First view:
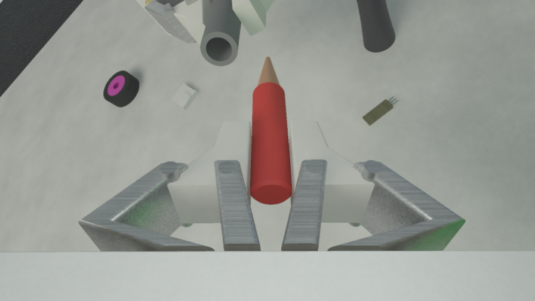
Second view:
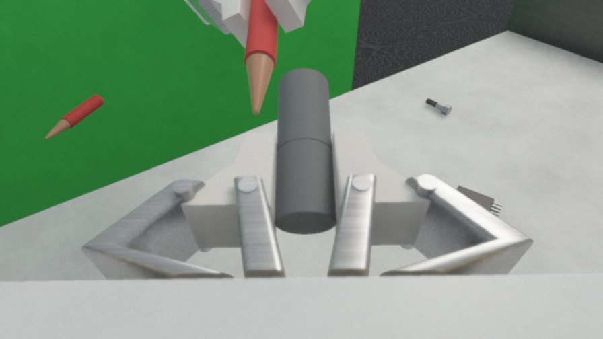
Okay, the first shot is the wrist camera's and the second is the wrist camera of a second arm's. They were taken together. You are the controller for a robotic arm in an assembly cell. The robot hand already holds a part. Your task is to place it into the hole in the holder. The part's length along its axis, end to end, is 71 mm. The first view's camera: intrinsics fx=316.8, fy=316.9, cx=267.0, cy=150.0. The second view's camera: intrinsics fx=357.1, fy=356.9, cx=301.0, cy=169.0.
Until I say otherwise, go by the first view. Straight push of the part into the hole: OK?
Not yet. Move the part 21.4 mm left and 1.3 mm closer to the camera. Then push it straight in.
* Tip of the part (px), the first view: (267, 58)
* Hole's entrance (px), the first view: (219, 49)
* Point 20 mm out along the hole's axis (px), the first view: (213, 75)
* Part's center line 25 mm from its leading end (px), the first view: (268, 94)
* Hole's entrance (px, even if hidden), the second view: (303, 86)
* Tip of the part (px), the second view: (255, 112)
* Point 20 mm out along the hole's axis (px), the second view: (302, 43)
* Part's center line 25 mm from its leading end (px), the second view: (259, 63)
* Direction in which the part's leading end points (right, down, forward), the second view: [0.00, 0.85, -0.52]
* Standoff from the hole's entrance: 0.2 mm
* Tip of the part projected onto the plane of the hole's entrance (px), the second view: (255, 113)
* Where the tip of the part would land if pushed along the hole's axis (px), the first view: (267, 58)
